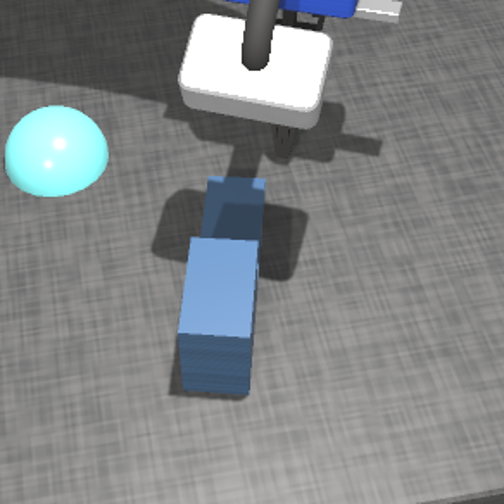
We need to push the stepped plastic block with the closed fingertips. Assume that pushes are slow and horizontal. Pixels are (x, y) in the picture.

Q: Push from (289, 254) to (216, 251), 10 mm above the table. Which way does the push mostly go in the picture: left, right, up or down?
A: left

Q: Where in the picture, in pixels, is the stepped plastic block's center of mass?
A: (223, 294)

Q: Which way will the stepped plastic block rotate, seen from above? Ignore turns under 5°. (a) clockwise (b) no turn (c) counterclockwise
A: c
